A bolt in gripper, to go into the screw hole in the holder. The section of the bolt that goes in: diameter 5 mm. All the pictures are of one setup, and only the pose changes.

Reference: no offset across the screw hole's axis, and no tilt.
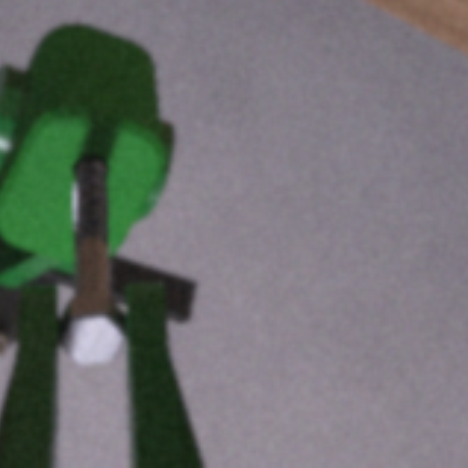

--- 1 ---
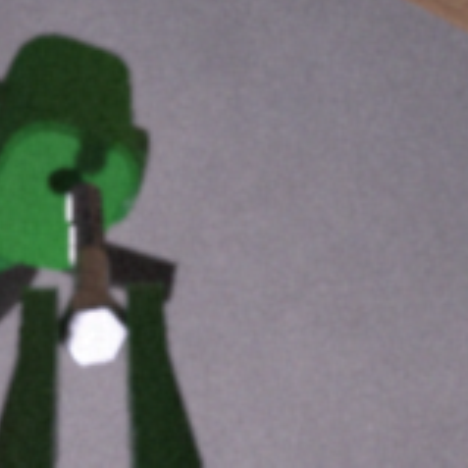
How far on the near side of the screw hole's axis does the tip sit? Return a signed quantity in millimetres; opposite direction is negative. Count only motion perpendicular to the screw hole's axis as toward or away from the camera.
1.0

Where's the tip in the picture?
x=85, y=195

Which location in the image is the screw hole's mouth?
x=65, y=181

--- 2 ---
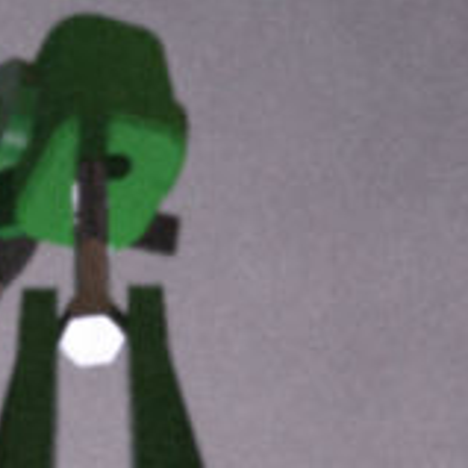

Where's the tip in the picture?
x=91, y=172

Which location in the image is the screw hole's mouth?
x=114, y=167

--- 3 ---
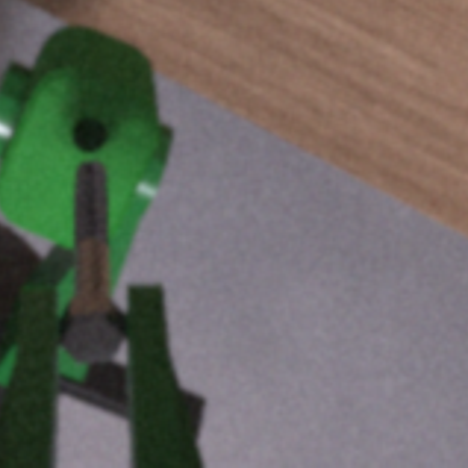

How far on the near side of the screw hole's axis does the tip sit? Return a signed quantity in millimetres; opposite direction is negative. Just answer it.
-2.9

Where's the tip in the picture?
x=91, y=172

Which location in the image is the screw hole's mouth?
x=89, y=135

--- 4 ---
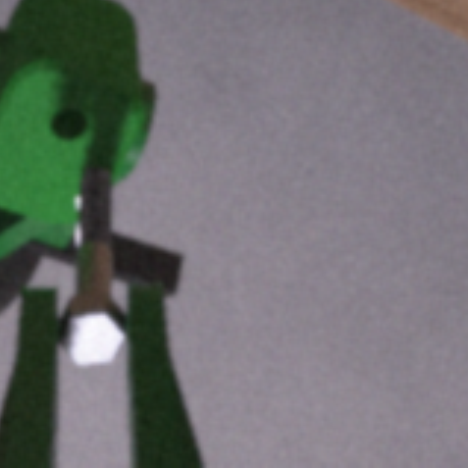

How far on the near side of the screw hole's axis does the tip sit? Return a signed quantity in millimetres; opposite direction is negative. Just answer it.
-9.4

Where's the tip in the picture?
x=96, y=180

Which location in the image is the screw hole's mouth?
x=69, y=124

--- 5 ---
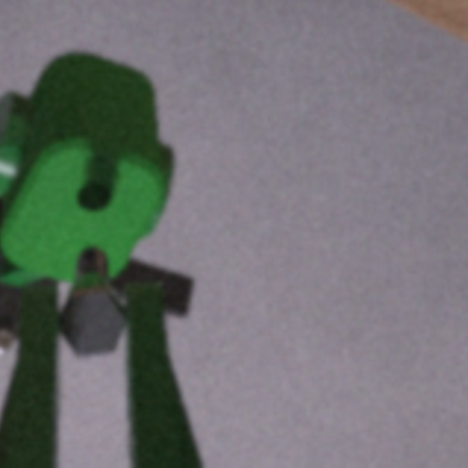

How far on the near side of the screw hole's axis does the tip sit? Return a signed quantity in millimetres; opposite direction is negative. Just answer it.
-3.7

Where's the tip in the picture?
x=92, y=262

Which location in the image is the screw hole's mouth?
x=93, y=197

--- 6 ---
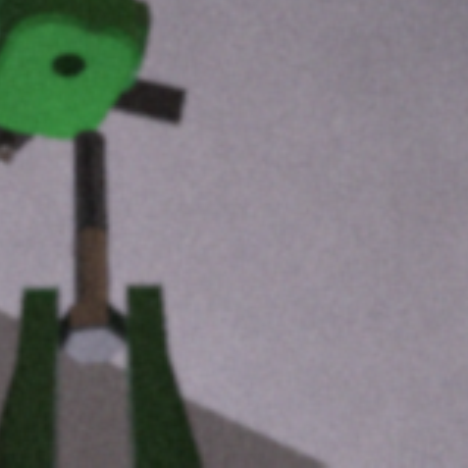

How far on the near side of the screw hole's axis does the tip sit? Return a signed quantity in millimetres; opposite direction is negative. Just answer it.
1.3

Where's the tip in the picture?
x=88, y=139

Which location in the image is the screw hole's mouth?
x=68, y=65

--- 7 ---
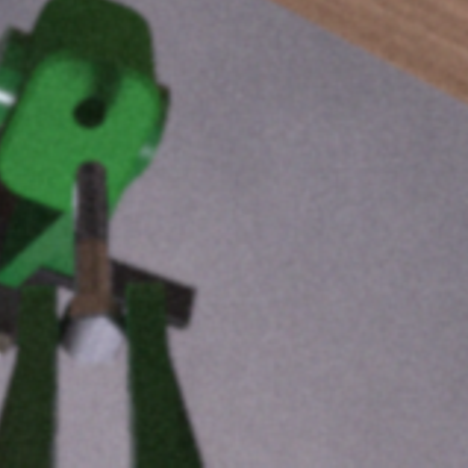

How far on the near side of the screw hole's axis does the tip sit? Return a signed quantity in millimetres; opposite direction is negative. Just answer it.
-3.2

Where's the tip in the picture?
x=91, y=172

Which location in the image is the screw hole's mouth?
x=89, y=113
